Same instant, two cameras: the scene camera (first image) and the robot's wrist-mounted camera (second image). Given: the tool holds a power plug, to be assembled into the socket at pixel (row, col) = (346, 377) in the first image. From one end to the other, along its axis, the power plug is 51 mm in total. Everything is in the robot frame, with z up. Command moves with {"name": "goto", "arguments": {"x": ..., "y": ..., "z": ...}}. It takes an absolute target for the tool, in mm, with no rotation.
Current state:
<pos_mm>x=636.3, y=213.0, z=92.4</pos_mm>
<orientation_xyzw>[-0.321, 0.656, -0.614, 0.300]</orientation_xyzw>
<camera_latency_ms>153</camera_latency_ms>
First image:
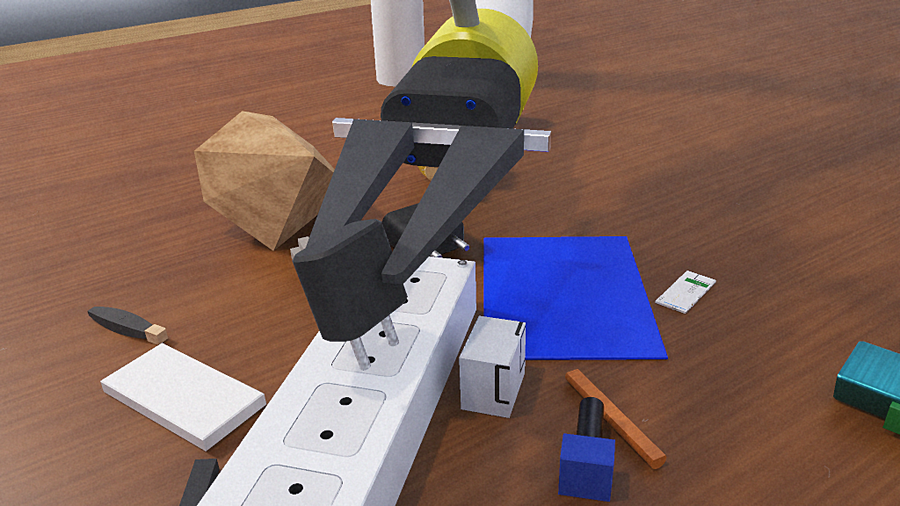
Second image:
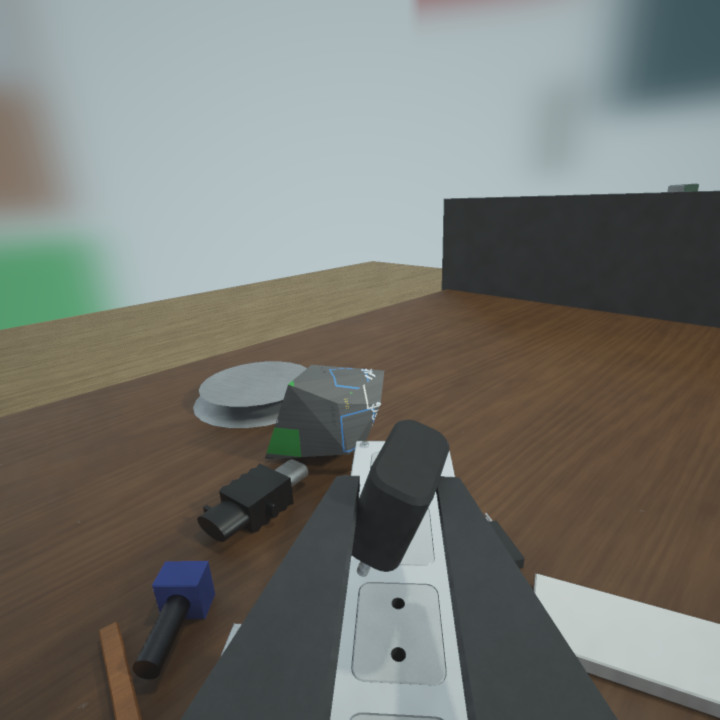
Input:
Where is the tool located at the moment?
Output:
x=636.3, y=213.0, z=92.4
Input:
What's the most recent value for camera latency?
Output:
153 ms
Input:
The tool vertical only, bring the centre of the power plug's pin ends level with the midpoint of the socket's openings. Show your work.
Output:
Now at x=636.3, y=213.0, z=92.4
Move by x=0.0, y=0.0, z=-12.4
x: 636.3 + 0.0 = 636.3
y: 213.0 + 0.0 = 213.0
z: 92.4 - 12.4 = 80.0
Final answer: {"name": "goto", "arguments": {"x": 636.3, "y": 213.0, "z": 80.0}}
